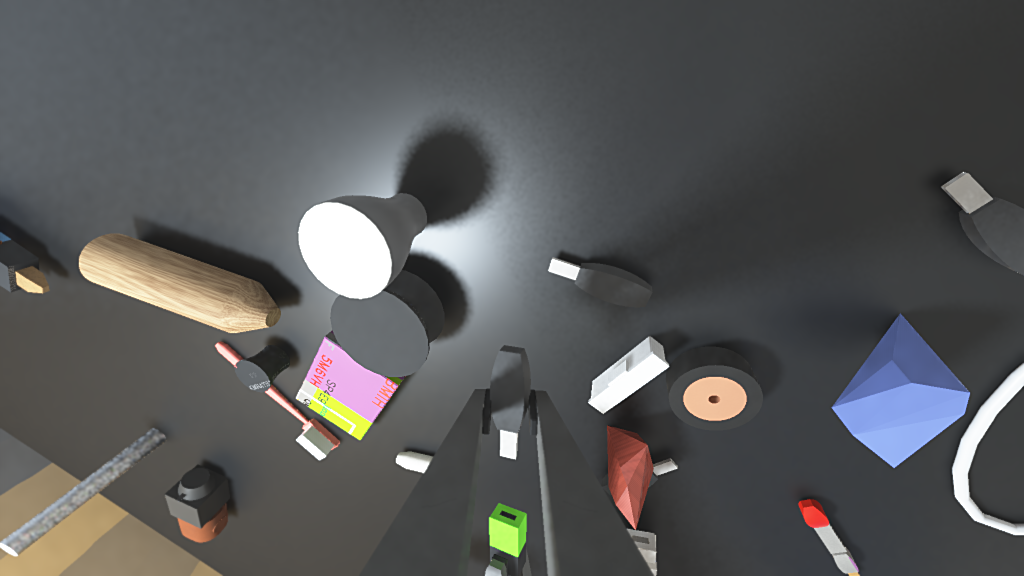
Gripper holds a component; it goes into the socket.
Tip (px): [508, 456]
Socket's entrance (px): [508, 515]
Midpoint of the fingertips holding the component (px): [510, 395]
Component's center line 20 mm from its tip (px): [510, 408]
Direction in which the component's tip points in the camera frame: [-0.03, 0.97, 0.25]
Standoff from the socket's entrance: 2.67 cm
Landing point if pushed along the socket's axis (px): [508, 515]
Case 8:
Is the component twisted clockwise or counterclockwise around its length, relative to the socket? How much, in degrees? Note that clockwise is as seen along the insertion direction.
8° counterclockwise
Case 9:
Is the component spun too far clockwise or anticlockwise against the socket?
anticlockwise
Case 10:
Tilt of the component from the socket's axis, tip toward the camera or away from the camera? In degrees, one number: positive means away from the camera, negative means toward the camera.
1
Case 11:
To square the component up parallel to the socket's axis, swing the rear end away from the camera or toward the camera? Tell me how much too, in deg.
1° away
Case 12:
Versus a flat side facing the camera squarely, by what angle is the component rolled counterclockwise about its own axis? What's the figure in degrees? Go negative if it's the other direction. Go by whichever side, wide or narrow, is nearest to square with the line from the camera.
-17
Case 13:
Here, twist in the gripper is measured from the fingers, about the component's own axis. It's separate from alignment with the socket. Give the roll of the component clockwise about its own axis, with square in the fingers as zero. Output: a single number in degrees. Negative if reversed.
17
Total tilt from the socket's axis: 2°
